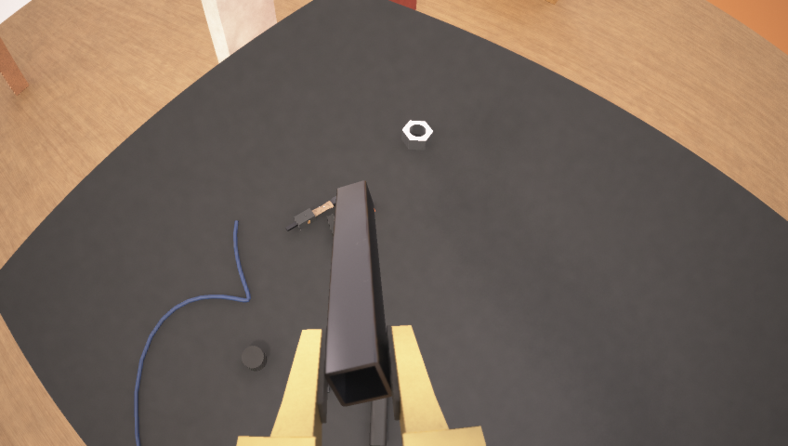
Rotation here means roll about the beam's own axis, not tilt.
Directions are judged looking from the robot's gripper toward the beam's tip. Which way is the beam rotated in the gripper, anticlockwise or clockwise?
Anticlockwise
